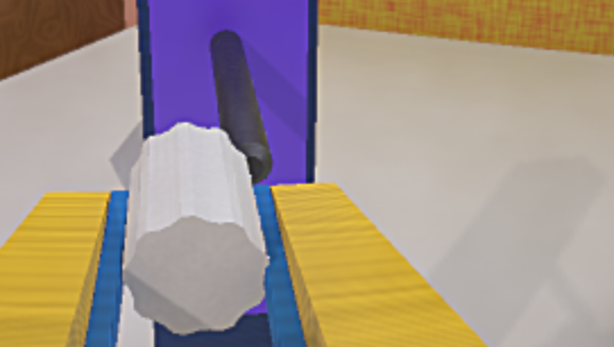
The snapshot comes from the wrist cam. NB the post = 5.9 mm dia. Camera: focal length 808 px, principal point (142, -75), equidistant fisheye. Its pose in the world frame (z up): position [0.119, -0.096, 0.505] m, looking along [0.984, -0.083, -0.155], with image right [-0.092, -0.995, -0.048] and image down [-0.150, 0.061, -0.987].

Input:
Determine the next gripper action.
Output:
Shift the grasped workpiece 7.3 mm to the right. Then guide it straight on.

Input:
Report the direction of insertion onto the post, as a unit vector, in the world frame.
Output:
[0.99, -0.13, 0.00]

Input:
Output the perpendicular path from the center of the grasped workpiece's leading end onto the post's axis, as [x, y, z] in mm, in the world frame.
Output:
[-1.0, -7.2, 0.3]

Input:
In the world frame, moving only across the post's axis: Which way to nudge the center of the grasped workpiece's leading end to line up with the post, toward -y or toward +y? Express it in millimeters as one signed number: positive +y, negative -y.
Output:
-7.2

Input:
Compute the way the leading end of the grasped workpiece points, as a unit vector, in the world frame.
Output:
[0.99, -0.12, 0.00]

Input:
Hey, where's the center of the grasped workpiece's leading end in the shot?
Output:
(189, 174)

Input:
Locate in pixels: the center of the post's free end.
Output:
(249, 168)

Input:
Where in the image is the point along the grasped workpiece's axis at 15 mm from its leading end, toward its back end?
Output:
(193, 238)

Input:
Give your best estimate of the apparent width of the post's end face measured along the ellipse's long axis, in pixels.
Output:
28

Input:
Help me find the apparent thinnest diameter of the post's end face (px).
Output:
25

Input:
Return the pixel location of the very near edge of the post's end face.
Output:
(248, 156)

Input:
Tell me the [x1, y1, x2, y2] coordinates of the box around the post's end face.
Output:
[235, 156, 263, 181]

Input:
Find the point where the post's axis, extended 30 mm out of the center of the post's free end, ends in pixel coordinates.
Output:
(276, 316)

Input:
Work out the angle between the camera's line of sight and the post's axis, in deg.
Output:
27

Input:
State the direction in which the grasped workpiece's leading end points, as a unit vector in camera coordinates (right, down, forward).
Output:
[0.02, -0.16, 0.99]

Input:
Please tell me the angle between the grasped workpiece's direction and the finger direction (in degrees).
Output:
1

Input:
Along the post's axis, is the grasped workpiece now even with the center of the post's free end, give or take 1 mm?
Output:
Yes

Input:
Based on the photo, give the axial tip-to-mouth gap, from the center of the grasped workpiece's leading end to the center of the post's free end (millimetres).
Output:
0.3

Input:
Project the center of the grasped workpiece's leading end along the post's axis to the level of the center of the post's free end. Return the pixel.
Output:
(189, 173)
